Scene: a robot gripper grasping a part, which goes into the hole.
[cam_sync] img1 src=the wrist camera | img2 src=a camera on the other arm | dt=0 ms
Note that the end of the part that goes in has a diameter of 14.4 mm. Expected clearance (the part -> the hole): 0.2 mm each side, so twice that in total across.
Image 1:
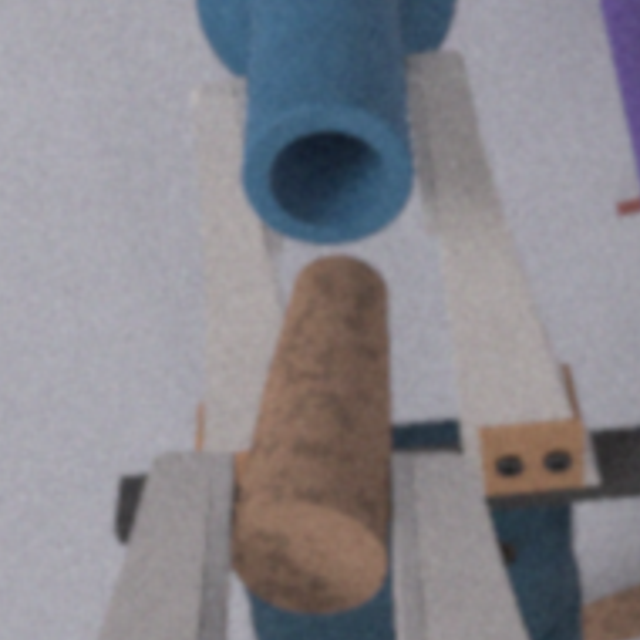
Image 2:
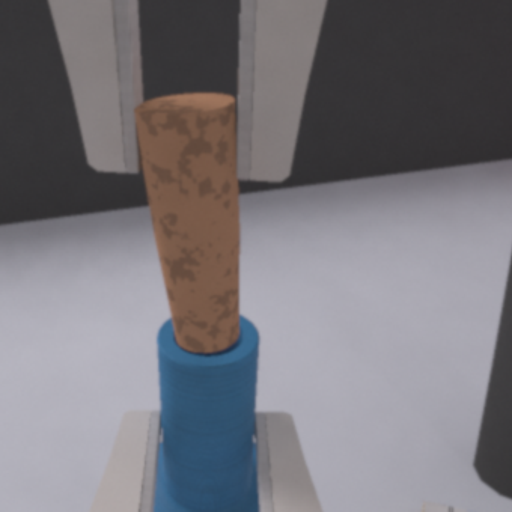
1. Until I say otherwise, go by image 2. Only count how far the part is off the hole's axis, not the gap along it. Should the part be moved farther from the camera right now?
Yes
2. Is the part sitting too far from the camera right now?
No
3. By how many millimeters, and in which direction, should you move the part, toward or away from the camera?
11.2 mm away from the camera
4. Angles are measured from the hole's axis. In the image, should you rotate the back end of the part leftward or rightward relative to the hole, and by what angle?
Rightward, 5°
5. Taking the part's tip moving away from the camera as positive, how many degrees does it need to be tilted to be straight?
3°
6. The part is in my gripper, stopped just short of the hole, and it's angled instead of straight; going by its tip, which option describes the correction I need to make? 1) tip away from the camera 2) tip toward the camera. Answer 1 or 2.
1
